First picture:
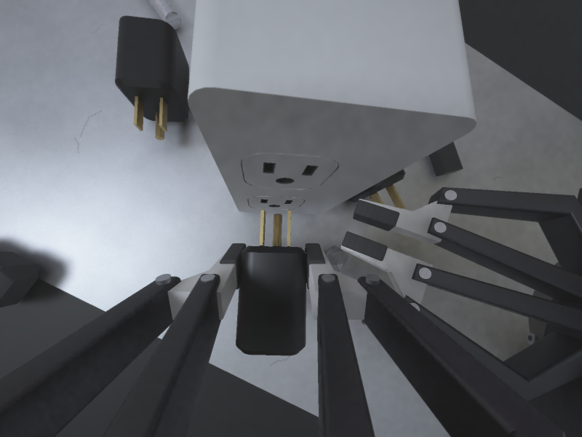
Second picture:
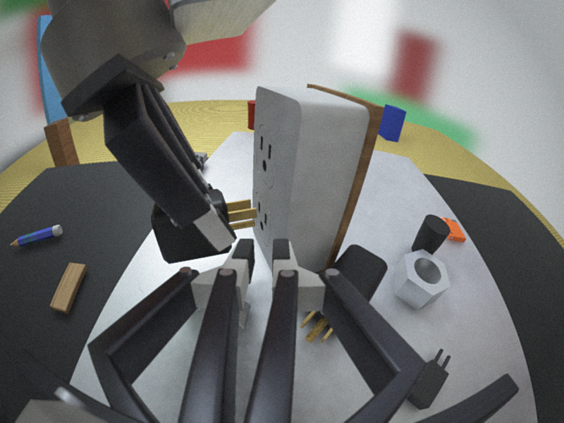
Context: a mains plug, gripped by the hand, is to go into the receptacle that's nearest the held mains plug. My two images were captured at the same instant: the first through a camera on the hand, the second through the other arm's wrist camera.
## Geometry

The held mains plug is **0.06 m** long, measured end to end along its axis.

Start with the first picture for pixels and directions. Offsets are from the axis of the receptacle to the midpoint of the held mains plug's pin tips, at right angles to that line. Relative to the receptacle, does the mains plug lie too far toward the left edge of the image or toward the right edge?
It lies too far toward the right edge.
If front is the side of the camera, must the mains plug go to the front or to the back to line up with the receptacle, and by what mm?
To the back, 5.2 mm.
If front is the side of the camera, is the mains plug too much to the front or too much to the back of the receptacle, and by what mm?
Too much to the front, 5.2 mm.
